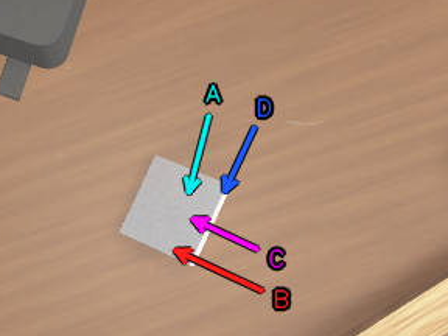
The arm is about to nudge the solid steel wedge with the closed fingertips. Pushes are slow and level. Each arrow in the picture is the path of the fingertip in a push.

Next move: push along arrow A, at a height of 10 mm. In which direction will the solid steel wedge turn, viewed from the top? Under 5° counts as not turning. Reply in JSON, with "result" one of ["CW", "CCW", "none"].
{"result": "none"}
